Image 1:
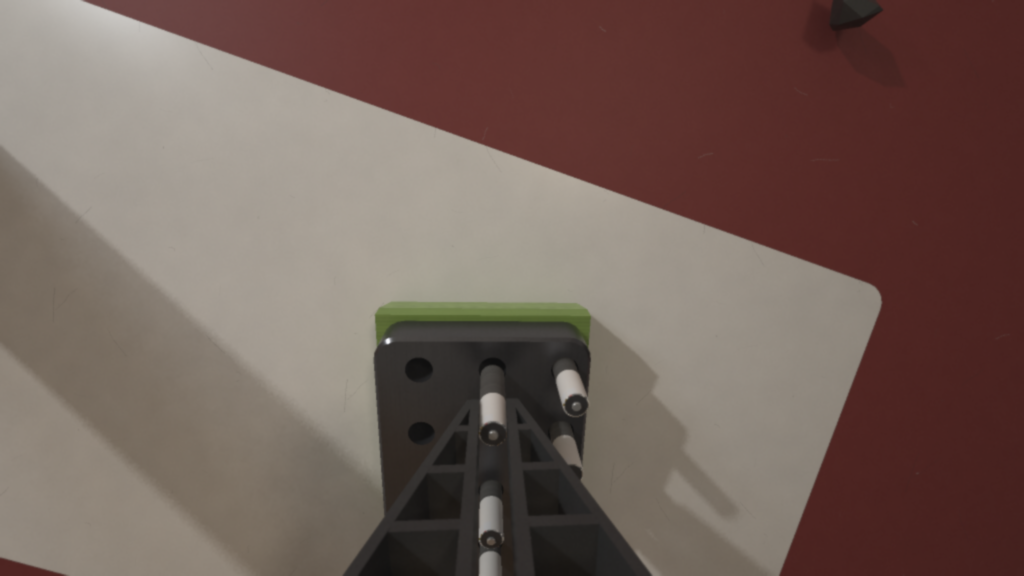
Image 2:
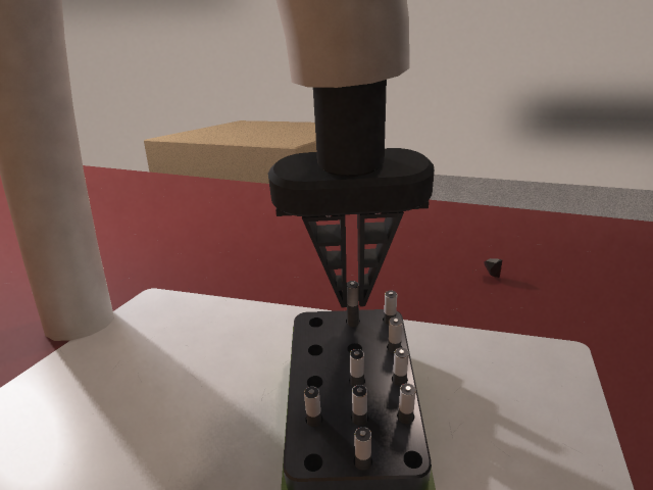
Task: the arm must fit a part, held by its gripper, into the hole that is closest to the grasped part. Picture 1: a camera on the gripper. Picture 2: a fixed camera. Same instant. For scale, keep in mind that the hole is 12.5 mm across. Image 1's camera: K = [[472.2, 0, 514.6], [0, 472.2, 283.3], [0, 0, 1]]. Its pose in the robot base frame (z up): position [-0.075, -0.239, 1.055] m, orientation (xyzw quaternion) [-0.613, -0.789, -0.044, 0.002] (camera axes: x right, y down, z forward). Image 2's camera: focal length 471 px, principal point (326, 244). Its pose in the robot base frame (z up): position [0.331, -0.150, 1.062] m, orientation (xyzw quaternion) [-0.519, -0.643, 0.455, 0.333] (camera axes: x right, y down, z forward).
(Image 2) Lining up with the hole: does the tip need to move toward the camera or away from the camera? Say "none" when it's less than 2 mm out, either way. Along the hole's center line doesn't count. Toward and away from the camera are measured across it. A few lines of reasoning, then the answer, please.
Image 2: tip at (353, 323), hole at (352, 321)
Image 1: tip at (492, 375), hole at (492, 370)
Let g be the gap along the axis, d the offset away from image 2's camera, and s the offset to the right in image 2
s ≈ 0.1 mm
In image 2 it looks -1.7 mm out along the axis: 0.72 g + 0.69 d = -1.7
In image 1 it looks 2.4 mm out along the axis: 0.46 g - 0.88 d + 0.06 s = 2.4
Solving: g = 0.2 mm, d = -2.6 mm
So: Away

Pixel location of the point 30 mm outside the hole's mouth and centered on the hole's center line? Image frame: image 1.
(493, 406)

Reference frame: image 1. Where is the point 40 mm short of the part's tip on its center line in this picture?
(493, 427)

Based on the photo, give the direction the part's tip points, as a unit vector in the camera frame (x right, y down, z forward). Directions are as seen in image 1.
[-0.05, -0.30, 0.95]

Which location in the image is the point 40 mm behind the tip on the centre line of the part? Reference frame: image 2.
(352, 288)

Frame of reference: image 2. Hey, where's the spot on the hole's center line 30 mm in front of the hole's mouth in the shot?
(352, 295)

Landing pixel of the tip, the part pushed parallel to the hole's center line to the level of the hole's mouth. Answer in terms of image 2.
(353, 323)

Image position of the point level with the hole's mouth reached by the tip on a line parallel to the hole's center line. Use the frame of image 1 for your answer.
(492, 375)
